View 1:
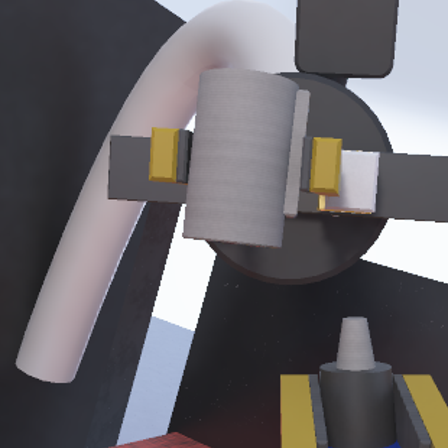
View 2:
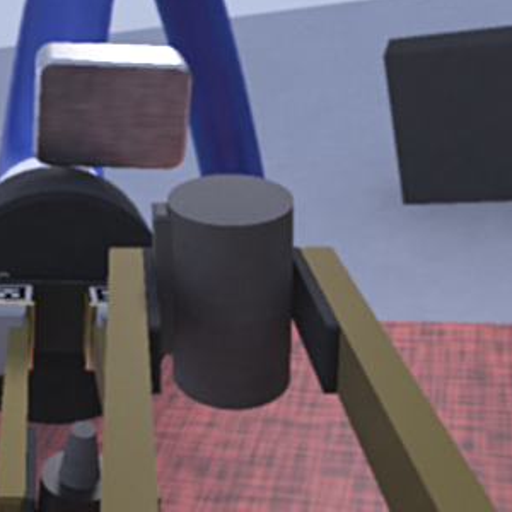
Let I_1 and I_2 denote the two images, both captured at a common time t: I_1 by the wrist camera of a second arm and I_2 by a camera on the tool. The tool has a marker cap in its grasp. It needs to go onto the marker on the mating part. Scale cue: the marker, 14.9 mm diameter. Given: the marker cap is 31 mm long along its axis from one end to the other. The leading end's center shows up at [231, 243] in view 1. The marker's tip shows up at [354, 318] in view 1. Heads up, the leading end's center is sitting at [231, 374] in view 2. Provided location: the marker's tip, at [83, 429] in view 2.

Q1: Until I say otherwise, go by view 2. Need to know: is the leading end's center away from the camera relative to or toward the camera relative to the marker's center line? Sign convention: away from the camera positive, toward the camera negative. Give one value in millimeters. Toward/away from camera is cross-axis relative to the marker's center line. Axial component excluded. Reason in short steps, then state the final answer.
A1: View 2: leading end at [231, 374], marker at [83, 429]
View 1: leading end at [231, 243], marker at [354, 318]
Let g be the gap along the axis, d the offset away from view 2's camera, and s the offset to the right in view 2
s ≈ 23.4 mm
In view 2 it looks 10.4 mm out along the axis: 0.81 g + 0.58 d - 0.05 s = 10.4
In view 1 it looks 14.7 mm out along the axis: 0.99 g - 0.11 d + 0.01 s = 14.7
Solving: g = 14.6 mm, d = -0.4 mm
=> -0.4

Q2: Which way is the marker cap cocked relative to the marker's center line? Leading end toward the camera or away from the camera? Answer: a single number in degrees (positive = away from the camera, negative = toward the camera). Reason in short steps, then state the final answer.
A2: If it were straight, the marker cap would be seen about 59° from end-on
It's seen about 55° from end-on
Its back end leans 59 - 55 = 4° toward the camera, so its leading end points away from the camera
=> 4
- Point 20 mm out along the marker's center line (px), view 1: [352, 211]
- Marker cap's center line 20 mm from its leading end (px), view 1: [243, 140]
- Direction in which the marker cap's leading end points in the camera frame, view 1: [-0.11, 0.99, 0.00]
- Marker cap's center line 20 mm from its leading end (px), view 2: [230, 264]
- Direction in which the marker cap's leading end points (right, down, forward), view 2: [0.05, 0.95, 0.30]
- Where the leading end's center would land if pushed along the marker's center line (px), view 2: [220, 450]
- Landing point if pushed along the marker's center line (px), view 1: [233, 318]
